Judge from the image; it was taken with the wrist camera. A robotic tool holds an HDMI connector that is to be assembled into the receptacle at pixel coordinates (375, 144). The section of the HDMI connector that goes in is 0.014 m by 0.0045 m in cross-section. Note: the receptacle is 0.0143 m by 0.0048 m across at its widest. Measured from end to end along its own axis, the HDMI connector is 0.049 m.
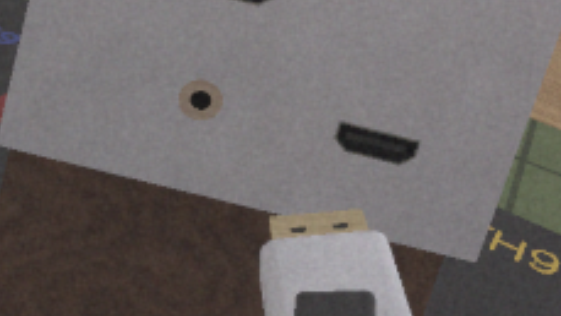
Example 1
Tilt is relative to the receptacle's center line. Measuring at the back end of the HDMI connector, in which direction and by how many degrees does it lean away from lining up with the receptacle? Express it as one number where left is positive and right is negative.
-7°
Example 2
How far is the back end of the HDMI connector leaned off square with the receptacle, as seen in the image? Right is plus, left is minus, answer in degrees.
7°
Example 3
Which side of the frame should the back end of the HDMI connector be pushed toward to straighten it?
Left
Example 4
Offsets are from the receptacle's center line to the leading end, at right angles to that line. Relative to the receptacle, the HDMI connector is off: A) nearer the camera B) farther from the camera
A
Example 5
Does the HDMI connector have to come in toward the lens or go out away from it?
out
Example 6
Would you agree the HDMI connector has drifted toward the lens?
Yes
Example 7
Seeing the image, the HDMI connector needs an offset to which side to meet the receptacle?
The right
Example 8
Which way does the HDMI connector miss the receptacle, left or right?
left
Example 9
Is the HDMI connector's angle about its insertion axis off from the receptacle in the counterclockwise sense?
Yes.
